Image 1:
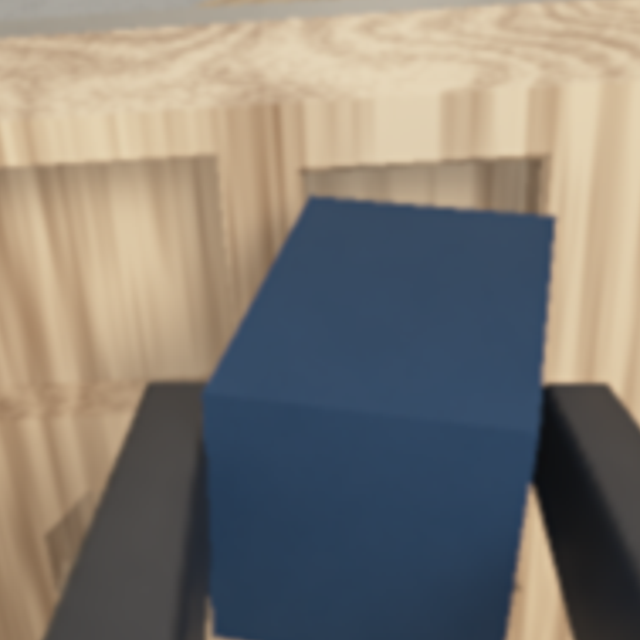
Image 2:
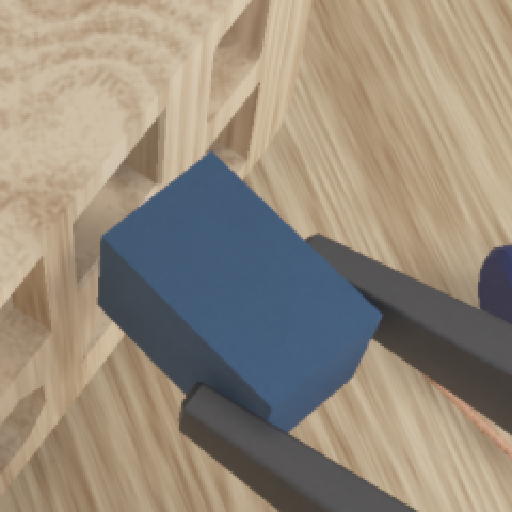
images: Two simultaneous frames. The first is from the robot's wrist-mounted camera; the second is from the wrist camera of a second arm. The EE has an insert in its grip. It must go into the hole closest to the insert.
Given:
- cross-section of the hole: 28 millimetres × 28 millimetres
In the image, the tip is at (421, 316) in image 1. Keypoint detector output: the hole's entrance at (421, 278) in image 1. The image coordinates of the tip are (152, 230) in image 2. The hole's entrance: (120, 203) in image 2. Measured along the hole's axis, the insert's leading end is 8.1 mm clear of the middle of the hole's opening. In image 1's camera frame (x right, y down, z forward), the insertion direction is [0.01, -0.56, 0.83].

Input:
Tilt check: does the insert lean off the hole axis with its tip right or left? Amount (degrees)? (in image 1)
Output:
right, 12°

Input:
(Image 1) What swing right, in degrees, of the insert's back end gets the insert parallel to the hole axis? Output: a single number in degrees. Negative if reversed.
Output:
12

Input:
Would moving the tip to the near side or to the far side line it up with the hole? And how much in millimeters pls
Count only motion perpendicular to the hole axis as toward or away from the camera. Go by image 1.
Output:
near side, 0.9 mm

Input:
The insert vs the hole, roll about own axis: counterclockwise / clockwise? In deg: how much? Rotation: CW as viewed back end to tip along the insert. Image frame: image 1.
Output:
clockwise, 4°

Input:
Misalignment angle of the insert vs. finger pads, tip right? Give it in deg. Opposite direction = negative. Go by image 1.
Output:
13

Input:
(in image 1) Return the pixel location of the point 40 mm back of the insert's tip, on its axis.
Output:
(367, 513)

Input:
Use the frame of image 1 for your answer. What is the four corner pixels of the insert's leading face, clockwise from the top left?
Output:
(309, 195), (556, 215), (525, 428), (305, 402)

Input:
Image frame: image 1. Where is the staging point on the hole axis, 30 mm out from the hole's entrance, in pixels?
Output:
(450, 403)

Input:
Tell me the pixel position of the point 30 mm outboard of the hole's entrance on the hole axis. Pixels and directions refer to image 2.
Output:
(249, 285)

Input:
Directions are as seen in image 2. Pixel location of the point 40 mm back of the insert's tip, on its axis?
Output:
(296, 374)

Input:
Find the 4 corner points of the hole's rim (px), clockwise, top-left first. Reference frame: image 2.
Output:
(163, 111), (160, 186), (79, 288), (75, 223)

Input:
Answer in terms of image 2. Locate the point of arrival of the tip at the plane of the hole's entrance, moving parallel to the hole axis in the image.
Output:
(118, 208)

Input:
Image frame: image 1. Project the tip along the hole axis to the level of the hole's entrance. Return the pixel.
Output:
(415, 286)
